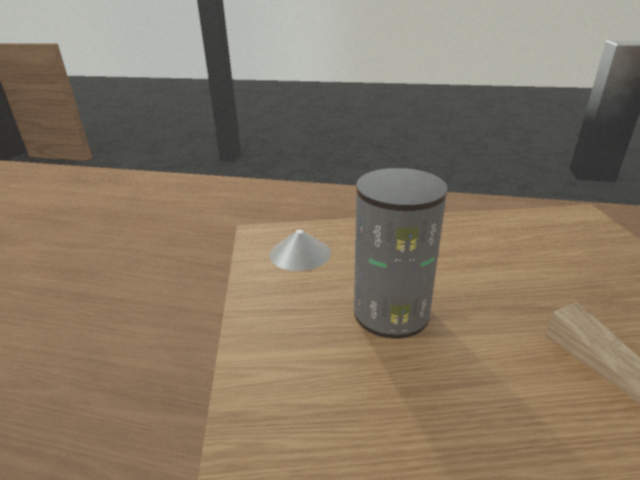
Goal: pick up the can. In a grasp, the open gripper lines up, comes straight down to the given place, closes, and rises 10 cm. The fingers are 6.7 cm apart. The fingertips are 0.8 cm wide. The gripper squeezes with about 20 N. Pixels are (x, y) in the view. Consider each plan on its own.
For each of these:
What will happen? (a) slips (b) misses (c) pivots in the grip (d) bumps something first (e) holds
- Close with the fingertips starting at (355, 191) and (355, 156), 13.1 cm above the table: b
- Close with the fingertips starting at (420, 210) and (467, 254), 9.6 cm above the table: d
